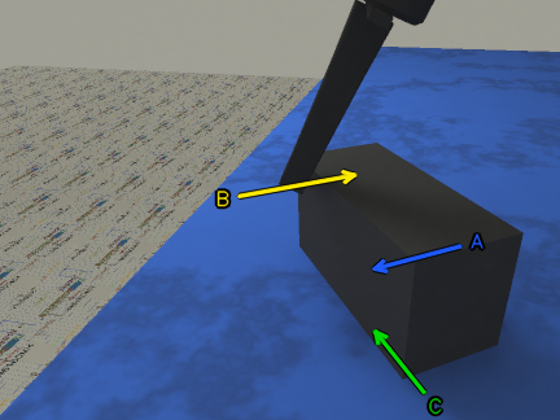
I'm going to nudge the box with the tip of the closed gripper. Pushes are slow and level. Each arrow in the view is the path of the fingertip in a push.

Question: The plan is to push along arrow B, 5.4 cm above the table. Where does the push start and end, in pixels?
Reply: From (239, 196) to (354, 175)

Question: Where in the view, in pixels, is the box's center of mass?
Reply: (387, 241)

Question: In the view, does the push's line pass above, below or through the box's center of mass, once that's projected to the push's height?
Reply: Above it

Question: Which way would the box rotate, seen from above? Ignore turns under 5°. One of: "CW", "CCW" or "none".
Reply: CW
